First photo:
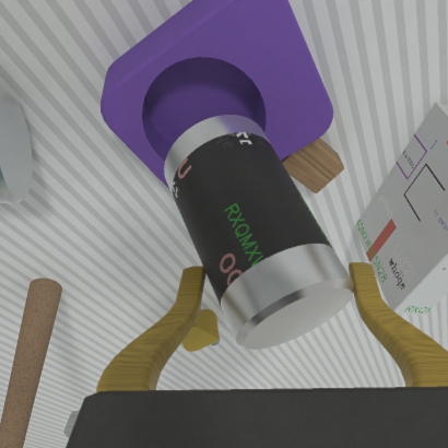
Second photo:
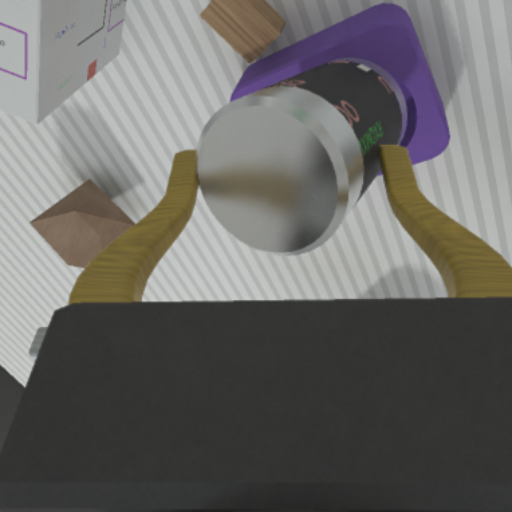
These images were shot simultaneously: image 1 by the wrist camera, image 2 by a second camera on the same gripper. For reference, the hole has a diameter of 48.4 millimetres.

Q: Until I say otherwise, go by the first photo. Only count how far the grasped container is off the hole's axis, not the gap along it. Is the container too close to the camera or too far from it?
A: Too far
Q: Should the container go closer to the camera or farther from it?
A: Closer
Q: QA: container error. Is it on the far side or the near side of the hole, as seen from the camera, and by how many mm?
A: Far side, 8.5 mm
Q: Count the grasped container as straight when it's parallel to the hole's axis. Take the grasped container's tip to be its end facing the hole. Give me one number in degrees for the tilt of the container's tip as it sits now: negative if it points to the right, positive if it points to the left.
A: +15°
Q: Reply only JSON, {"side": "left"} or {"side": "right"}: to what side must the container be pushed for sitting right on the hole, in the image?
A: {"side": "left"}
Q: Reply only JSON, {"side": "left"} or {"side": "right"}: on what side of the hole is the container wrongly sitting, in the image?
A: {"side": "right"}
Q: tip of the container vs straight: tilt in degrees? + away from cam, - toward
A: -13°
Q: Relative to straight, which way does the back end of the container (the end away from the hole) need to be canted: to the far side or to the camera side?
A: Camera side
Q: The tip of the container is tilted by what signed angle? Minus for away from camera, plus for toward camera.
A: +13°
